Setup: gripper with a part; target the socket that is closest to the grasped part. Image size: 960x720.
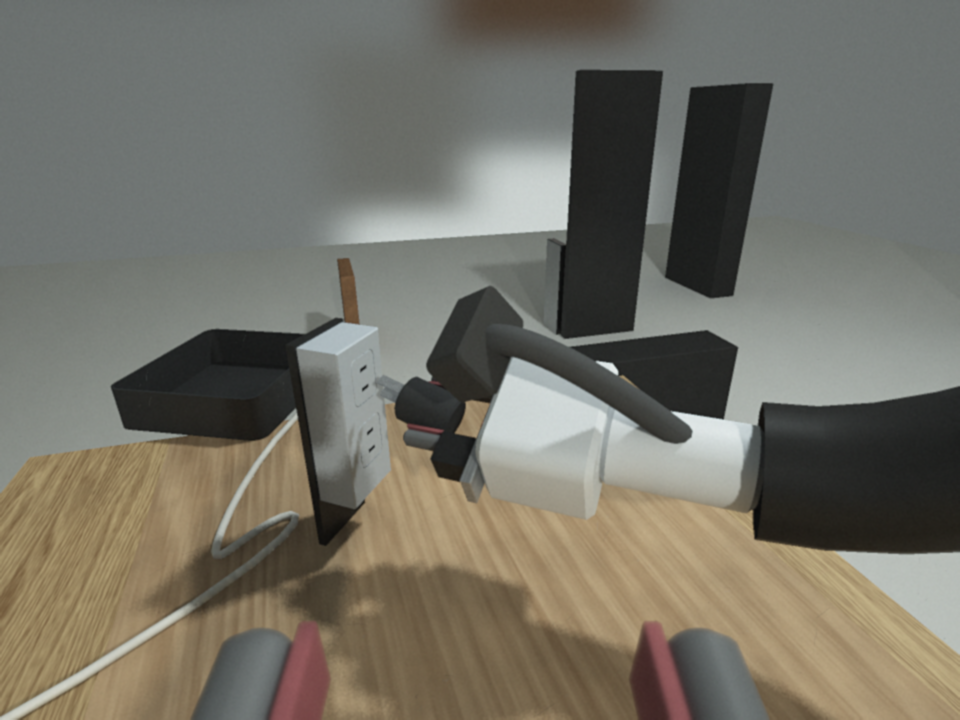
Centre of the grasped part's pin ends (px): [381, 384]
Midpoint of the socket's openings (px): [364, 378]
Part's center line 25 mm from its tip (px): [416, 402]
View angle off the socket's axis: 59°
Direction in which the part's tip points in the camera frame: [-0.88, -0.40, 0.27]
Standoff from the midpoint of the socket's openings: 11.2 mm
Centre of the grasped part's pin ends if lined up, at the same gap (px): [380, 381]
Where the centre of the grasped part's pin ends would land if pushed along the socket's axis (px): [364, 382]
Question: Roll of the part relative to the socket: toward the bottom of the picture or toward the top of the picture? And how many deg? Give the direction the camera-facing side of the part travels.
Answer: 26° down
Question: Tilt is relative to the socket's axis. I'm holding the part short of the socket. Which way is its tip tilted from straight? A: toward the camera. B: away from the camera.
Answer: A
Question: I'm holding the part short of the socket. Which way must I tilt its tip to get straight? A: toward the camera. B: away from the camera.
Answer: B
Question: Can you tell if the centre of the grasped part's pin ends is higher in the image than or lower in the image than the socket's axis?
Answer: Lower
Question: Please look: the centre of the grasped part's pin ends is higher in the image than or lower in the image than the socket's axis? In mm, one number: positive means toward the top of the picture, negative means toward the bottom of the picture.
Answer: -2.3
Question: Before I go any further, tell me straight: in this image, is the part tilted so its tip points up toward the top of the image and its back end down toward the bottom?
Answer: Yes
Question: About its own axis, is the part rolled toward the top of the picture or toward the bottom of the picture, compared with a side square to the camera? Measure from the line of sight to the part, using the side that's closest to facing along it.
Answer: Up
